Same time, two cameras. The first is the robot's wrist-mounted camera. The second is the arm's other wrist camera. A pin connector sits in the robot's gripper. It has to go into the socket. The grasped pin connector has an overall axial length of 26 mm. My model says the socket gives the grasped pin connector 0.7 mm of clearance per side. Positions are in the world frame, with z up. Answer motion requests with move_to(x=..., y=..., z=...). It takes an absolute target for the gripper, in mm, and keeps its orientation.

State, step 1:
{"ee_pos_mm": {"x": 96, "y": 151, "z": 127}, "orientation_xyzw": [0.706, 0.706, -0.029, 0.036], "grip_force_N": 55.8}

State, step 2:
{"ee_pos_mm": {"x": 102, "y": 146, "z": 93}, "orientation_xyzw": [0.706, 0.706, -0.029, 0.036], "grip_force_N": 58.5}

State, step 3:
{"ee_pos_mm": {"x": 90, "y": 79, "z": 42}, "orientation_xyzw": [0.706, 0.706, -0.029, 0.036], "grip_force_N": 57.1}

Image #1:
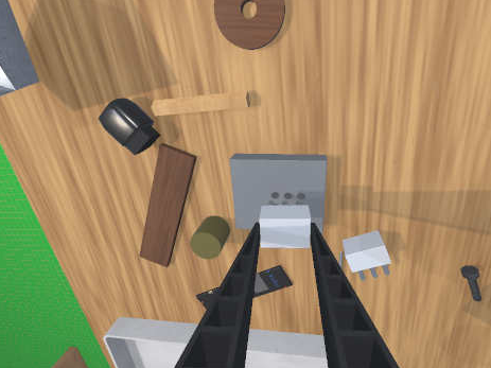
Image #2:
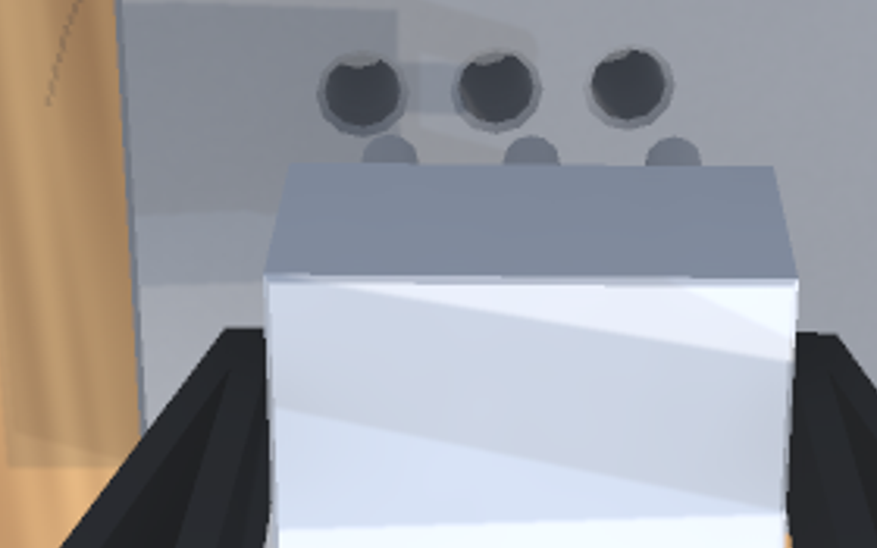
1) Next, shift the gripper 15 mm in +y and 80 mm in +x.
move_to(x=170, y=94, z=42)
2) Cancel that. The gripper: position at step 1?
{"x": 96, "y": 151, "z": 127}
